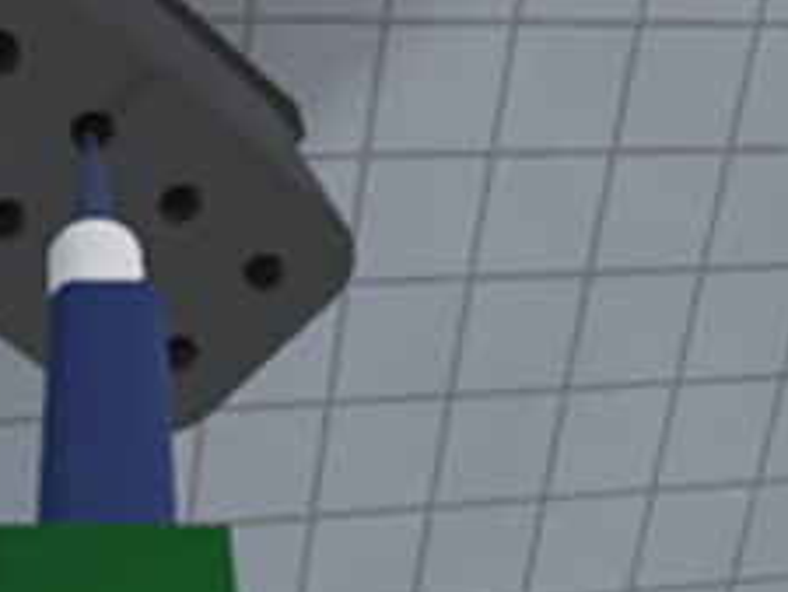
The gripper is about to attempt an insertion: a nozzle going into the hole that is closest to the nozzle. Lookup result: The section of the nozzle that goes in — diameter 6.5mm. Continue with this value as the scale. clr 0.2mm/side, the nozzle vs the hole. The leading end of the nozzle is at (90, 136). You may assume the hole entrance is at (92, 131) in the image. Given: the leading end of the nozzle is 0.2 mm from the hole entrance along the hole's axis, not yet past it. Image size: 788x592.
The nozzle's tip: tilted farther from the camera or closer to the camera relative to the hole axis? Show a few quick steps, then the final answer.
Tip at (90, 136)
30 mm back along its center line: (94, 240)
If it were straight, that would be at (128, 239)
The difference has a component of 9.8 px closer to the camera
At about 6.7 px/mm, that's 9.8 / 6.7 = 1.5 mm
Its tail end leans asin(1.5 / 30) = 3° that way, so its tip points farther from the camera
So: Farther

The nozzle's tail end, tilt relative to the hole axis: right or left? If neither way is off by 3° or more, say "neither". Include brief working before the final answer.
Tip at (90, 136)
30 mm back along its center line: (94, 240)
If it were straight, that would be at (128, 239)
The difference has a component of 32.4 px left
At about 7.84 px/mm, that's 32.4 / 7.84 = 4.1 mm
Its tail end leans asin(4.1 / 30) = 8° that way, so its tip points right
So: Left
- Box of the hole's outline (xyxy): [68, 109, 115, 152]
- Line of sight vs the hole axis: 28°
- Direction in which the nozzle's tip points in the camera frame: [-0.02, -0.41, 0.91]
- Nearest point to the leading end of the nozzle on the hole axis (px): (92, 132)
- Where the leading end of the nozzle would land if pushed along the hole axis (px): (89, 135)
